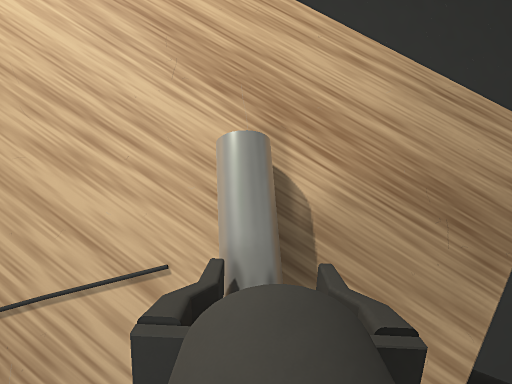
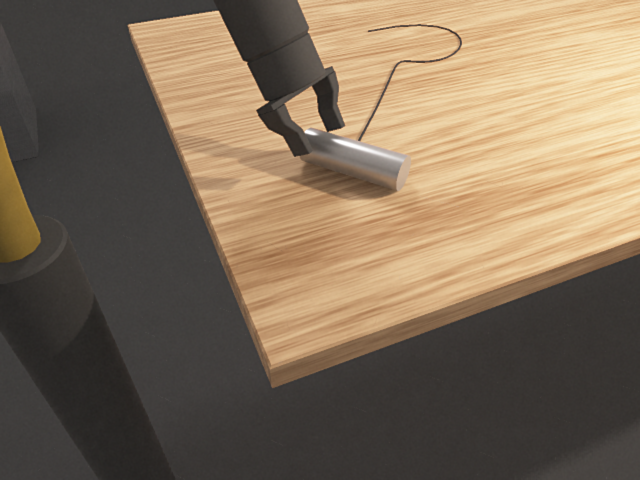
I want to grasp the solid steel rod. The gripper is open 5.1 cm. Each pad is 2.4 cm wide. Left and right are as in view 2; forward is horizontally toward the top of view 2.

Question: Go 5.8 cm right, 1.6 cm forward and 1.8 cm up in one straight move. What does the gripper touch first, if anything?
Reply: Nothing
